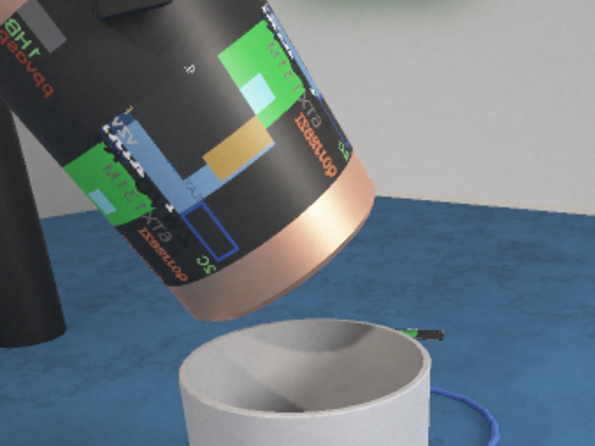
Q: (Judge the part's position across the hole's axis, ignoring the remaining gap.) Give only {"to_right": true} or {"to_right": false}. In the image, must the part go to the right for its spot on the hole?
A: {"to_right": true}
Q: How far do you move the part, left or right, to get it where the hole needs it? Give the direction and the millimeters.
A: 4.2 mm right
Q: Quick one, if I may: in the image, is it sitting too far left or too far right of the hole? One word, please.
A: left
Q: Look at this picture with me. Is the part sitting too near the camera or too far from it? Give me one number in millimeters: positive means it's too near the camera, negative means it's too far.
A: -20.7 mm
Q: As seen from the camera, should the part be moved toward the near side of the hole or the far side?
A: near
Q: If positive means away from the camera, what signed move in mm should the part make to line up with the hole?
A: -20.7 mm
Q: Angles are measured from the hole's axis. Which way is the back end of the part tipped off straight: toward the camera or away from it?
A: The back end is tipped toward the camera.
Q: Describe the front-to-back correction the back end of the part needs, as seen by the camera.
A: Leaning away from the camera
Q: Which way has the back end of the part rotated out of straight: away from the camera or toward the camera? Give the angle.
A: Toward the camera, 8°
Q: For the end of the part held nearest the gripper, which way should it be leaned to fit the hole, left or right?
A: right
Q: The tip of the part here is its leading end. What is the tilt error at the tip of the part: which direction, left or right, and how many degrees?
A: Right, 31°
